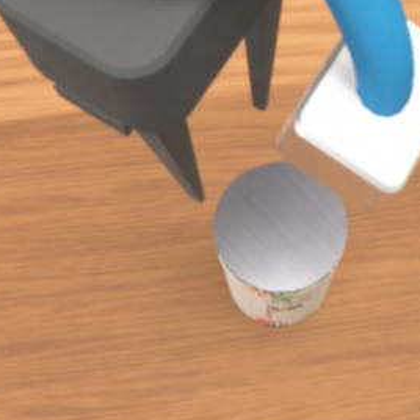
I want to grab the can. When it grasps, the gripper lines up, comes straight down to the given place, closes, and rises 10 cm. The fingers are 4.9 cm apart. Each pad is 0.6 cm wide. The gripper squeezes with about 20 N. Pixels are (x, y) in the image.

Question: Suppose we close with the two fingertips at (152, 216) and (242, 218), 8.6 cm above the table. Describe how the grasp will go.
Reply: A finger hits the can on the way in.
